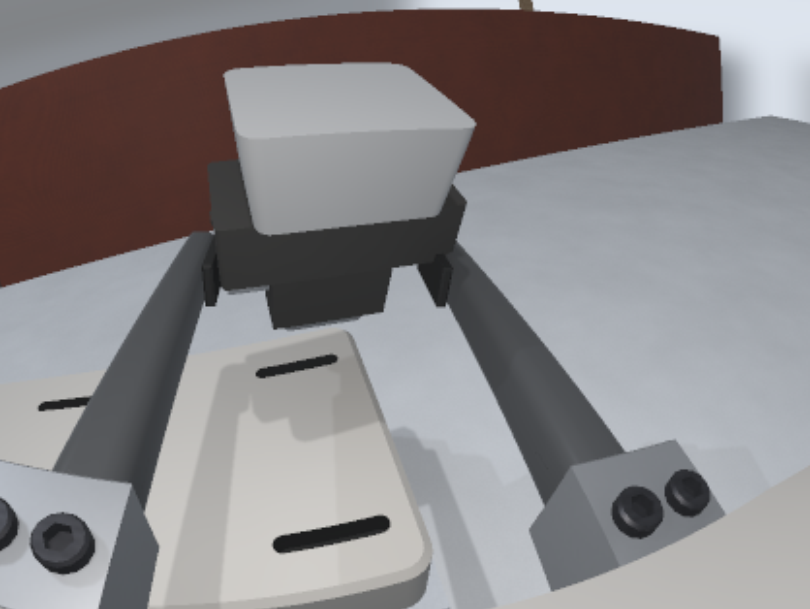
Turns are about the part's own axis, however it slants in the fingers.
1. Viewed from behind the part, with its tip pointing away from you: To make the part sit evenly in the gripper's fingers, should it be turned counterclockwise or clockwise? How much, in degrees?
12° clockwise
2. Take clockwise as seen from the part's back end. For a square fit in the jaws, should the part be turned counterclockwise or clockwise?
clockwise
